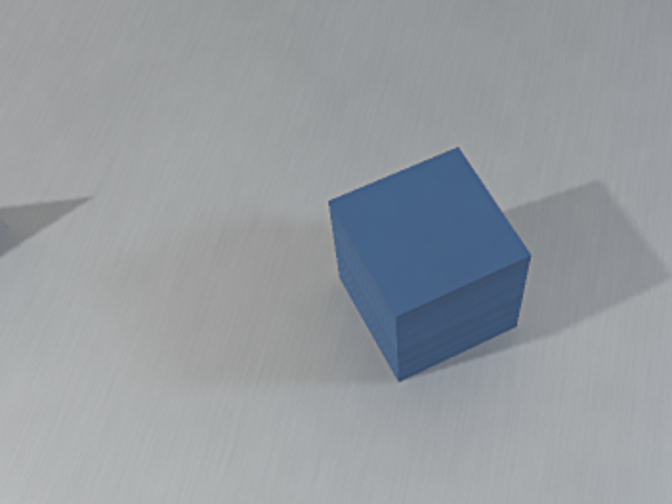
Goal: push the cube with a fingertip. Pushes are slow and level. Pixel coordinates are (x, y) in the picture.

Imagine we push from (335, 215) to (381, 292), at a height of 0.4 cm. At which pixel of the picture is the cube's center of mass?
(427, 267)

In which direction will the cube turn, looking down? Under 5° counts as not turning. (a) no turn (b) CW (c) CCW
c
